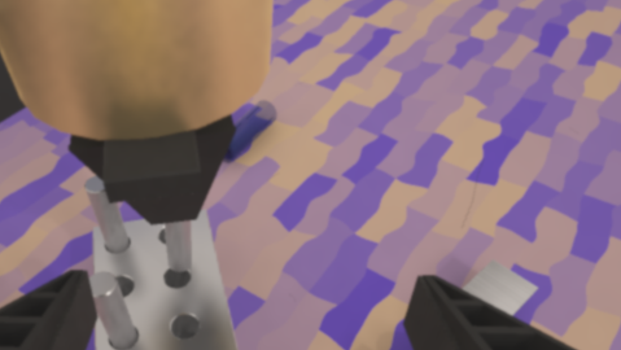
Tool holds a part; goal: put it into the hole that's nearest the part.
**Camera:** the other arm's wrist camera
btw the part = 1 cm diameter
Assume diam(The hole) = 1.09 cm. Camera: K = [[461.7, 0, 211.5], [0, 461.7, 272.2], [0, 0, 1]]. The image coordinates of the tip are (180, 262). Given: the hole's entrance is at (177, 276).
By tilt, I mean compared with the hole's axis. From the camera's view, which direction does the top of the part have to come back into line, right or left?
Left

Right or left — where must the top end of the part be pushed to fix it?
It must be pushed to the left.

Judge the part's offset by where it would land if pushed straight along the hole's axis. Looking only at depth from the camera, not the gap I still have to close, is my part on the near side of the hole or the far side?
It's on the far side.

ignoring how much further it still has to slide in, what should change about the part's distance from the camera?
make it closer

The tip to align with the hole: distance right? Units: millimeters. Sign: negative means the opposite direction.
-2.1
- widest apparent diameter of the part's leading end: 22 px
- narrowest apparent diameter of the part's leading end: 17 px
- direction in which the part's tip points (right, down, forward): [-0.02, 0.60, 0.80]
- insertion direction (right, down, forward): [0.05, 0.59, 0.81]
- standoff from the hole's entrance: 2.3 mm
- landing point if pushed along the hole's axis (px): (180, 266)
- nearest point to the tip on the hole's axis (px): (176, 273)
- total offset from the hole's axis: 5.5 mm
